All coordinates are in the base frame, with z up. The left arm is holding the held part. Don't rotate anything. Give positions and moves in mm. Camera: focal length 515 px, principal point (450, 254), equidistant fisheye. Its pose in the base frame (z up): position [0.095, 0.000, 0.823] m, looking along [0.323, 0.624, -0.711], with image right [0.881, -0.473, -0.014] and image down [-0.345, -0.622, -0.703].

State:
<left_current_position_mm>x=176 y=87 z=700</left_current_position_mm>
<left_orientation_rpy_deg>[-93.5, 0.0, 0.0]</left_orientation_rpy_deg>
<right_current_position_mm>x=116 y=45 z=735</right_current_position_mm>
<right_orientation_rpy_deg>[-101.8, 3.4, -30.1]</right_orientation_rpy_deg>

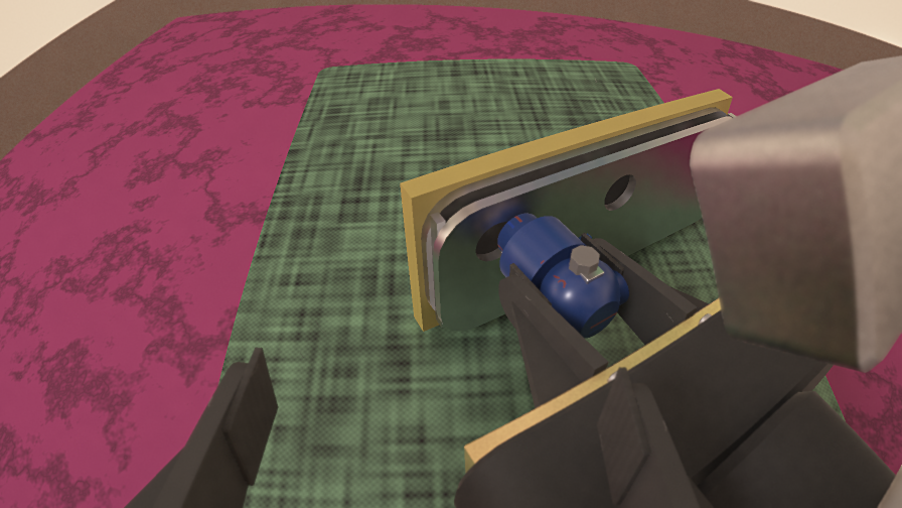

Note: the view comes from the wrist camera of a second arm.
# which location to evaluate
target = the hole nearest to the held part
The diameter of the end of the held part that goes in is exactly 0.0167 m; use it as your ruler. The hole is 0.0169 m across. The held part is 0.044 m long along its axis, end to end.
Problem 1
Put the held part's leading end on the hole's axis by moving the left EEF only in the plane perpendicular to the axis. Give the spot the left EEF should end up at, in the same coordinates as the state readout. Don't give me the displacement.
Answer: x=168 y=87 z=699
